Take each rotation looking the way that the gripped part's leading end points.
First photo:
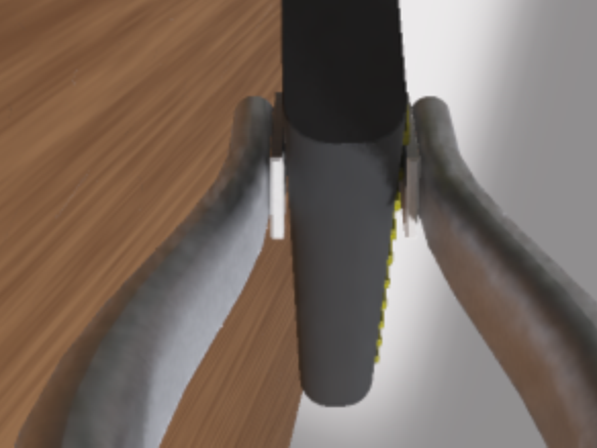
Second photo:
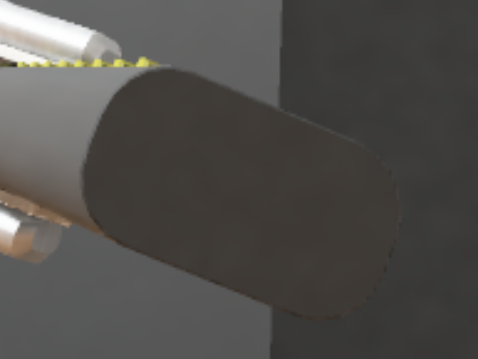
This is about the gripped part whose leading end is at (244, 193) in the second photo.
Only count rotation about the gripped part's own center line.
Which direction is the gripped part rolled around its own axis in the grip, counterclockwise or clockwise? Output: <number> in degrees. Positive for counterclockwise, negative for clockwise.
2
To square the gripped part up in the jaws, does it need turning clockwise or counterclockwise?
clockwise
